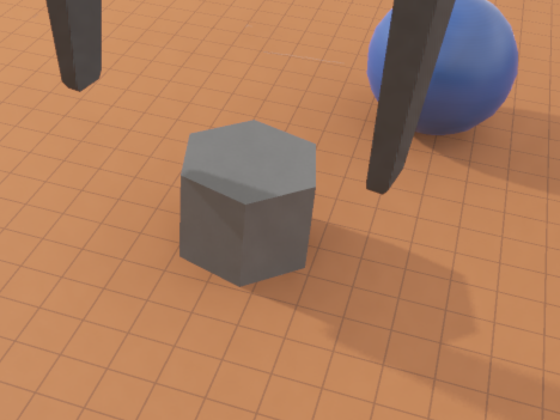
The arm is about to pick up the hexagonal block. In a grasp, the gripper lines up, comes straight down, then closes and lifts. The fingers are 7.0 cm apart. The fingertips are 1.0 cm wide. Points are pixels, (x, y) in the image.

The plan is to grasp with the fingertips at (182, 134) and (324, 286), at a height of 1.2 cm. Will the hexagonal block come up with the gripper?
Yes.
